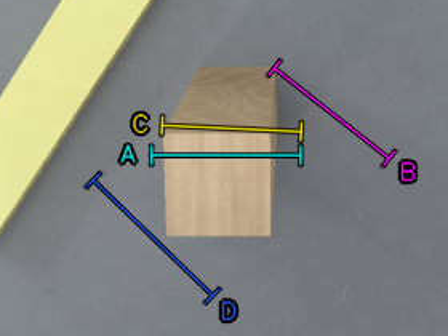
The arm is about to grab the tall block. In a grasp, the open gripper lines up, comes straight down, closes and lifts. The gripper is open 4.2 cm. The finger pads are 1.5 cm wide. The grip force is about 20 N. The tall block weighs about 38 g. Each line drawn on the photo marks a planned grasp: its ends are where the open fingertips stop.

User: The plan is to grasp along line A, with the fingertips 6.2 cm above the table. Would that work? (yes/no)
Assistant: yes
